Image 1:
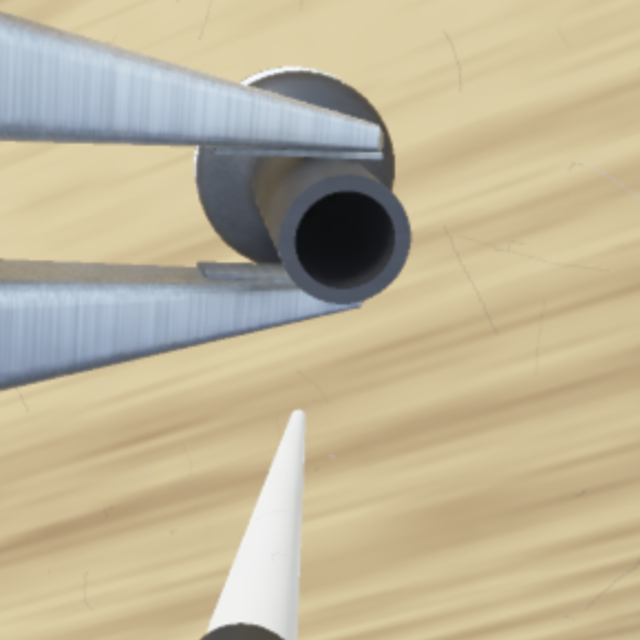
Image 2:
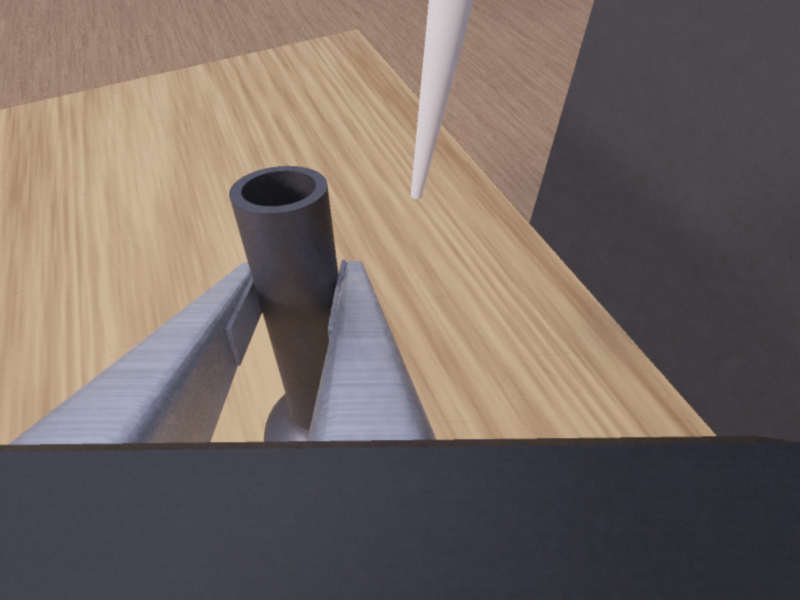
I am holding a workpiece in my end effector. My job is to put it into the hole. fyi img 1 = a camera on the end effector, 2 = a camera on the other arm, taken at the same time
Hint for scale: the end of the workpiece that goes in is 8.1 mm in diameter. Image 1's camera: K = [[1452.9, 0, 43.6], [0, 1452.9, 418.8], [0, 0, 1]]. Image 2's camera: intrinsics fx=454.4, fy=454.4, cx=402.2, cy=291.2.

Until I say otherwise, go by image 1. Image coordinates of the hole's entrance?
[344, 240]
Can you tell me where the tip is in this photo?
[298, 416]
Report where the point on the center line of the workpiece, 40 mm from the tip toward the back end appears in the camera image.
[264, 581]
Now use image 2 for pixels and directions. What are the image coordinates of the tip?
[416, 195]
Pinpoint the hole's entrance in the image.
[278, 187]
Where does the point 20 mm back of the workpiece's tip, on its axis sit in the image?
[441, 53]
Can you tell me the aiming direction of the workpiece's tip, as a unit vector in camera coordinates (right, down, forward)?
[-0.12, 0.64, 0.76]
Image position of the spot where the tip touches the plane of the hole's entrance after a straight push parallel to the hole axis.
[416, 197]
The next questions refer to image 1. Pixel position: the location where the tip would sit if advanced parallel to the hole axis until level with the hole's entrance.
[298, 415]
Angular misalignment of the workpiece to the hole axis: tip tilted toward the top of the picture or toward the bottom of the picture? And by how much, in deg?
Up, 7°
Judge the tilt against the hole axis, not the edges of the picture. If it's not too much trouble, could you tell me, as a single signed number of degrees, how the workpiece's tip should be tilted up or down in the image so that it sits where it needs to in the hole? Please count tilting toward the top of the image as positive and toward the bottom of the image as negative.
-7°
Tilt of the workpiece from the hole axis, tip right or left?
Right
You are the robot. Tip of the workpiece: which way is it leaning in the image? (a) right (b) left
a
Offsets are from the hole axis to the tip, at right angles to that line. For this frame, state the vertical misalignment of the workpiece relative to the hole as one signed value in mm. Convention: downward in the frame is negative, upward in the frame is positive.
-20.6 mm
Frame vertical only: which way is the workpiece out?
Toward the bottom
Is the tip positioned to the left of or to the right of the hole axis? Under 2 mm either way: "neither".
Left
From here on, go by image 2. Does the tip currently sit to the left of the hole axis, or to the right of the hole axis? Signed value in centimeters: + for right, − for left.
+2.01
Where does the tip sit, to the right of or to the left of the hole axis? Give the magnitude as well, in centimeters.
Right, 2.01 cm
